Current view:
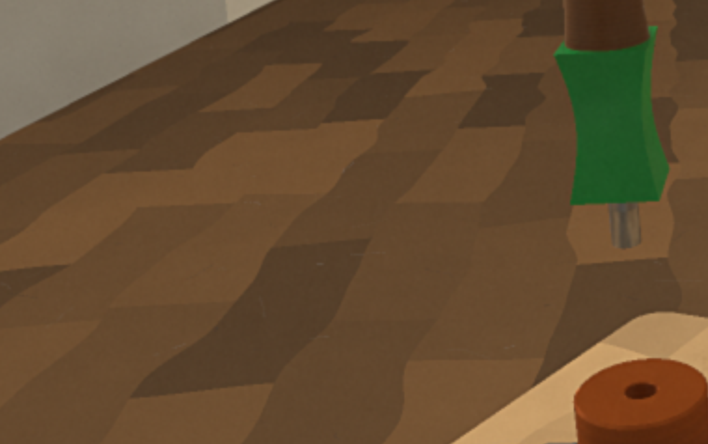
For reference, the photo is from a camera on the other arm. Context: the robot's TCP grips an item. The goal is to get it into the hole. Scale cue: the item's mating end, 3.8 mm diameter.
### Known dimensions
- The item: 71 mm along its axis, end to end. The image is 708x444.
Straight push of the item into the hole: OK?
Yes. It's lined up and straight, so slide it straight in.
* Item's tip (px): [626, 242]
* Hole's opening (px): [641, 390]
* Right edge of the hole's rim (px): [656, 388]
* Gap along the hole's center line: 0.0209 m
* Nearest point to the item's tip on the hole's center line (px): [627, 242]
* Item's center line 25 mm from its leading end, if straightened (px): [609, 54]
